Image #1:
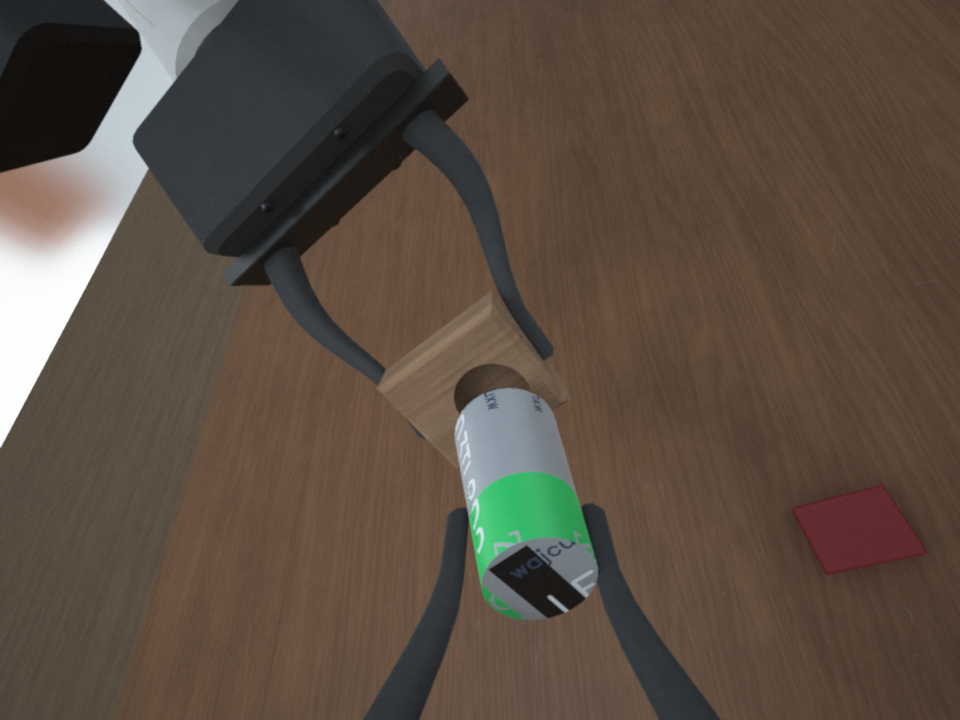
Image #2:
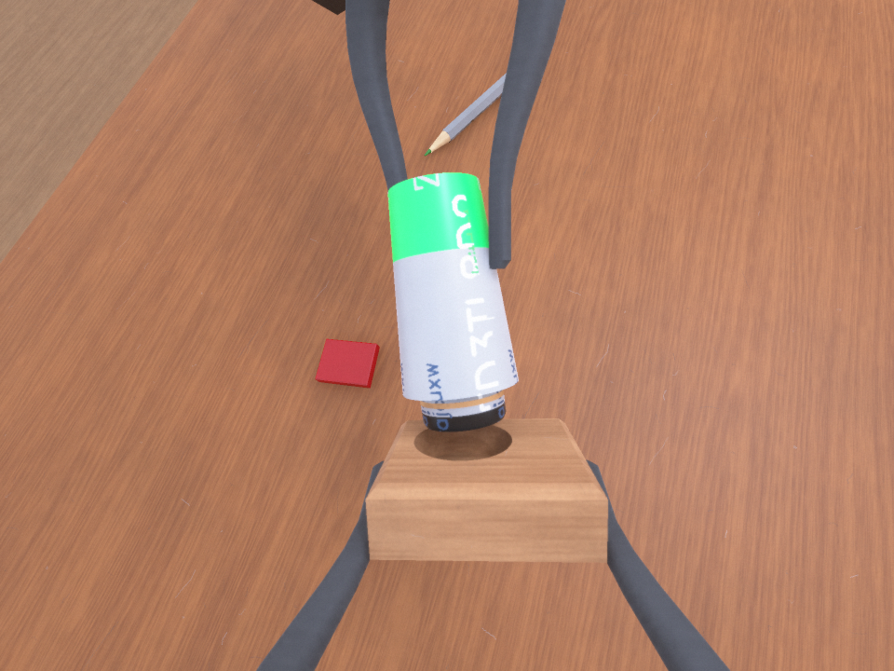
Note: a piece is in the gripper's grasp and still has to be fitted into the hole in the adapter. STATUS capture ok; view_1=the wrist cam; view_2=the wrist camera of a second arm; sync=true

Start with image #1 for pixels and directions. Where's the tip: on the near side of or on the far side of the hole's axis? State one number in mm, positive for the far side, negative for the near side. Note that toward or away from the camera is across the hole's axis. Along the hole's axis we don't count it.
4.7
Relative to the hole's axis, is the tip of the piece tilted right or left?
left
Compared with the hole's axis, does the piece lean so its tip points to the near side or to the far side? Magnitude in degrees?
0°
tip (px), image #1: (501, 416)
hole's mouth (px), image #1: (492, 398)
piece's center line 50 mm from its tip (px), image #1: (529, 536)
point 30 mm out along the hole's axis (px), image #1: (490, 455)
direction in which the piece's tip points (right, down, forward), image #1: [-0.08, -0.43, 0.90]
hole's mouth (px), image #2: (462, 439)
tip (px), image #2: (465, 419)
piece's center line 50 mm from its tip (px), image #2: (439, 233)
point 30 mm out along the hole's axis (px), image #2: (458, 324)
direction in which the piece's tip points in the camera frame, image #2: [0.14, 0.99, 0.07]
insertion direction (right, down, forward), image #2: [0.04, 0.99, 0.15]
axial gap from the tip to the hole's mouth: 3.3 mm
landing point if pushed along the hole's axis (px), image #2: (465, 431)
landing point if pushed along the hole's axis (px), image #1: (501, 410)
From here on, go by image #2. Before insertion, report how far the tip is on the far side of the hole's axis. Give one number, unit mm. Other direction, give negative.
5.6
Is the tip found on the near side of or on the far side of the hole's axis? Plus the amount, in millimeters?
far side, 5.6 mm
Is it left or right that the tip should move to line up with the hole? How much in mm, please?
left, 0.7 mm
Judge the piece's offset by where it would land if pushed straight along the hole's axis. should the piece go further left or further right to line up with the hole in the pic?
further left
